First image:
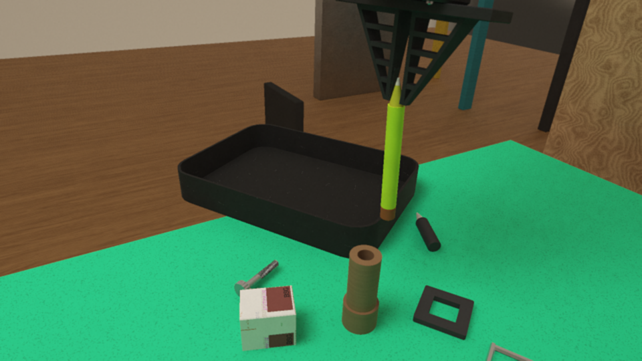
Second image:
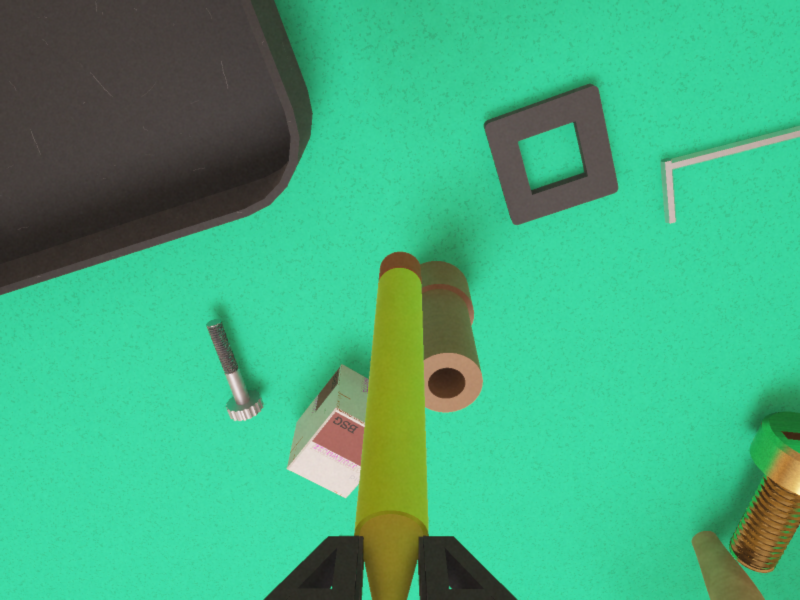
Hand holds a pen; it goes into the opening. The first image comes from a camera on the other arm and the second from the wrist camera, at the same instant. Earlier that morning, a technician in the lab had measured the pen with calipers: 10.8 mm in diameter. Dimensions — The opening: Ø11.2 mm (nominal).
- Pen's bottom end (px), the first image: (387, 217)
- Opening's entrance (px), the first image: (365, 255)
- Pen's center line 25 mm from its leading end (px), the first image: (389, 188)
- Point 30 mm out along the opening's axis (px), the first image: (369, 217)
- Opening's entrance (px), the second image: (446, 383)
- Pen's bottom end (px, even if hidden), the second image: (400, 268)
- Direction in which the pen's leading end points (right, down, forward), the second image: [0.02, -0.50, 0.87]
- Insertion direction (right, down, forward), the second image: [-0.01, -0.47, 0.88]
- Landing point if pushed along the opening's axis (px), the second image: (400, 260)
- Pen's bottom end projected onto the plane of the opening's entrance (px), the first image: (386, 223)
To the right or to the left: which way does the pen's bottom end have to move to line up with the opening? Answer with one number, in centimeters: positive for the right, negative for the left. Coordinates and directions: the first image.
-1.18
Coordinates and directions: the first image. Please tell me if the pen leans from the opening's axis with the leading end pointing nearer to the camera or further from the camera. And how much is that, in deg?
0.8° further
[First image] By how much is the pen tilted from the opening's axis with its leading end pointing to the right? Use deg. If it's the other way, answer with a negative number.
2.2
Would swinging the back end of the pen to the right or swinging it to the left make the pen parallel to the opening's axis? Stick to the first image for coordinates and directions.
Right
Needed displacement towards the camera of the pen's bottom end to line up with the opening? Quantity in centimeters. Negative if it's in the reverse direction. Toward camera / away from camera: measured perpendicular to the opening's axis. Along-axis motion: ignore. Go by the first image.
4.07
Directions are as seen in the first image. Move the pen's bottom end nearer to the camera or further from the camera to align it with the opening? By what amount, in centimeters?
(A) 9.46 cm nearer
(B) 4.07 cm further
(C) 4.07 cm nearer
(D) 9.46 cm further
C
